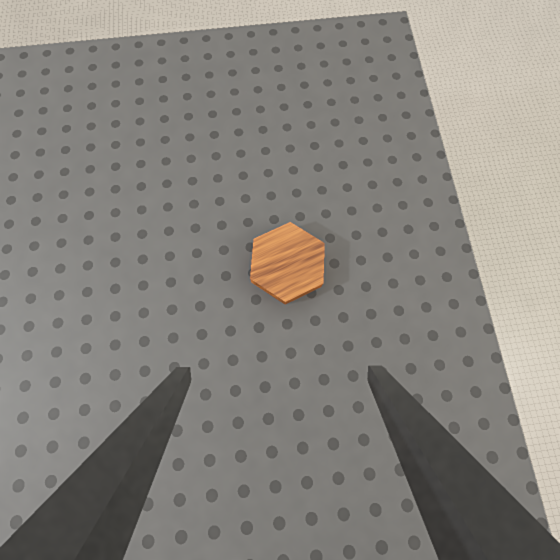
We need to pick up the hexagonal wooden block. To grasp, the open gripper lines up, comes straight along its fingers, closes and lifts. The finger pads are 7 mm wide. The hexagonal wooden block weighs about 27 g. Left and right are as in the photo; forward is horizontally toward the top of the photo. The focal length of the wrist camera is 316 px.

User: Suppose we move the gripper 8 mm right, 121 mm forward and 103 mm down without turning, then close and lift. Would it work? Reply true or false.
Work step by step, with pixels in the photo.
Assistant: Open fingertips: [245, 211] and [333, 211]
Their height above the table: 28 mm
Way in: clear.
Between the pads: nothing. They close 24 mm to the side of it.
Answer: false
